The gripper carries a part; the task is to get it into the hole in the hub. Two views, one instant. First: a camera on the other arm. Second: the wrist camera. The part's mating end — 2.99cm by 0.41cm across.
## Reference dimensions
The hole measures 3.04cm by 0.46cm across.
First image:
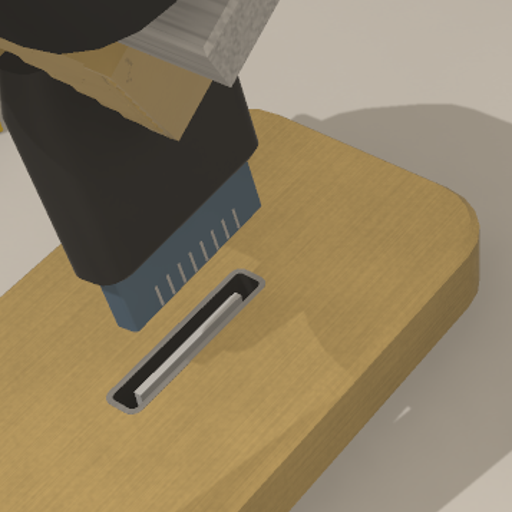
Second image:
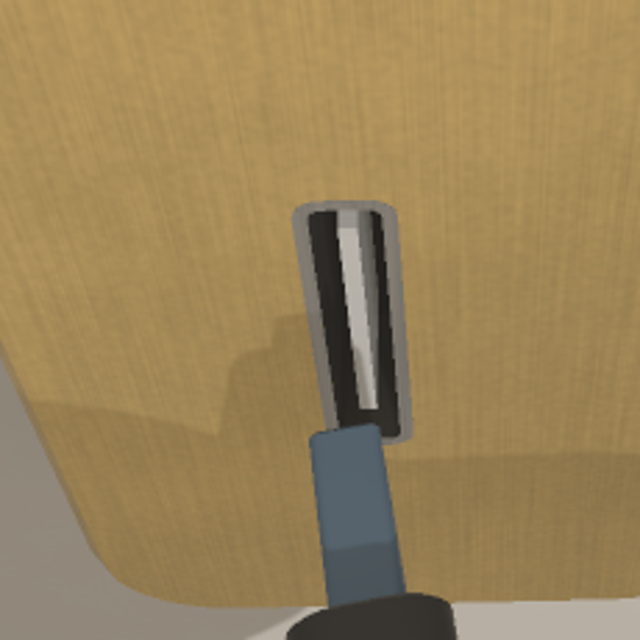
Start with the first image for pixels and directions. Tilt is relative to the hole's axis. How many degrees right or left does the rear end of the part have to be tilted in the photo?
6° right.
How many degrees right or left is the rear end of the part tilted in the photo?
6° left.
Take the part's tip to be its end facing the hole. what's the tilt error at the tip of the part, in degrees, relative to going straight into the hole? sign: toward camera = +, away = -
+6°
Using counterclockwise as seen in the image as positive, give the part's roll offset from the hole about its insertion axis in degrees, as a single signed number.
2
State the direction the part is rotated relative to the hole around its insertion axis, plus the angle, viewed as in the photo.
counterclockwise, 2°
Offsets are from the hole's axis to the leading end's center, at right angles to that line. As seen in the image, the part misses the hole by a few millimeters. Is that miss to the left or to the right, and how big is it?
To the right, 3 mm
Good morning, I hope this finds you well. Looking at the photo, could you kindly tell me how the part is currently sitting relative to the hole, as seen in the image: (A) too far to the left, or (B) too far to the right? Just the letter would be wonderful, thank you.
B
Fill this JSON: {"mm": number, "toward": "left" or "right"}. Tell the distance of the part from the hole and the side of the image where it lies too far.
{"mm": 3, "toward": "right"}
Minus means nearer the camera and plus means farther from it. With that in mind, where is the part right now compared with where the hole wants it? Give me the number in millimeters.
+3 mm
